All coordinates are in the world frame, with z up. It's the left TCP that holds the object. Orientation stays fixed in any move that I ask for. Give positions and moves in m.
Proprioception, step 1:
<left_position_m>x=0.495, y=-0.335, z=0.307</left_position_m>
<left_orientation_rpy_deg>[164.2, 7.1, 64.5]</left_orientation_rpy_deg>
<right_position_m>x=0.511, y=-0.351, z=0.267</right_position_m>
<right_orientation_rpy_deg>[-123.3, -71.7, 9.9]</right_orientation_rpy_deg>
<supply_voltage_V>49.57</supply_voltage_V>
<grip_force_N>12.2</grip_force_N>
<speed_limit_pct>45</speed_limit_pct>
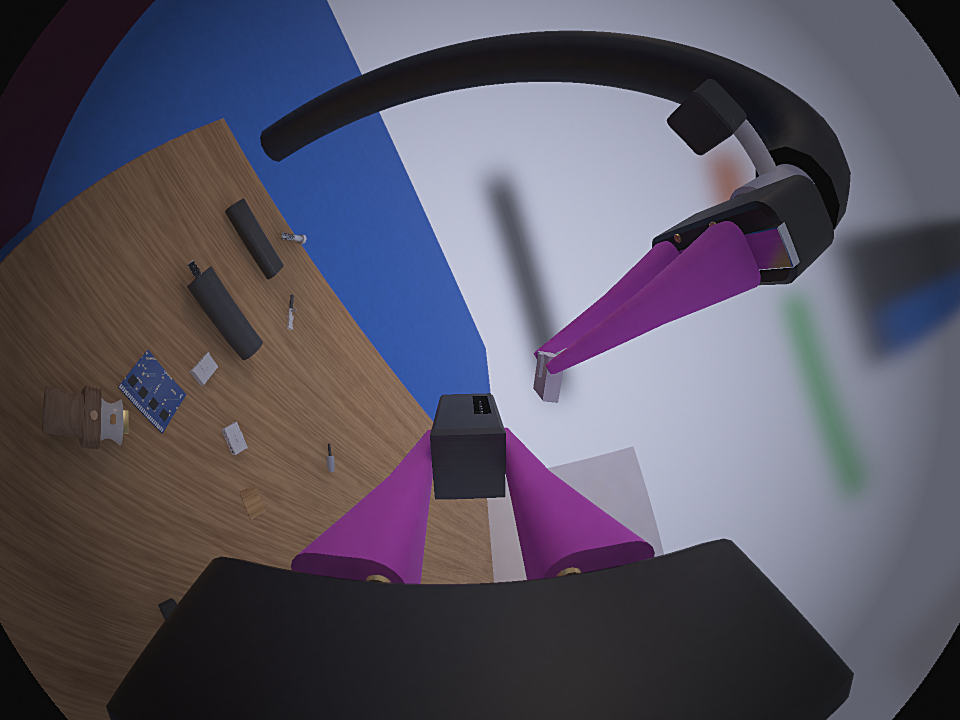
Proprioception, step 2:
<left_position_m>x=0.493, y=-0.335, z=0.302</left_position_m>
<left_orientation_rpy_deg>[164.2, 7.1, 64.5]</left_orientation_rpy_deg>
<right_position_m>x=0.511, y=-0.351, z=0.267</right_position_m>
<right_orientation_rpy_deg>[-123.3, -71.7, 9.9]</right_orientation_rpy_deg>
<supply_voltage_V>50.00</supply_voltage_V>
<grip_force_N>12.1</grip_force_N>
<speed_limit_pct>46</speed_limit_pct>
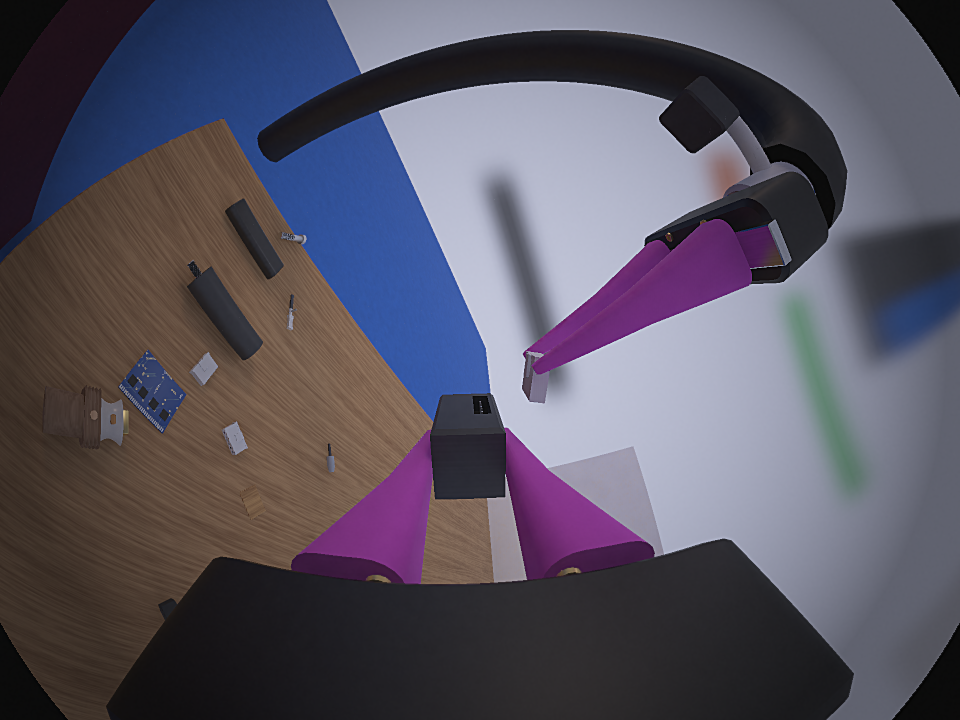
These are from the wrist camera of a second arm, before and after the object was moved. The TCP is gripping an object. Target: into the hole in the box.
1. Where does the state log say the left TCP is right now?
x=0.493, y=-0.335, z=0.302
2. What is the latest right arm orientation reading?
[-123.3, -71.7, 9.9]
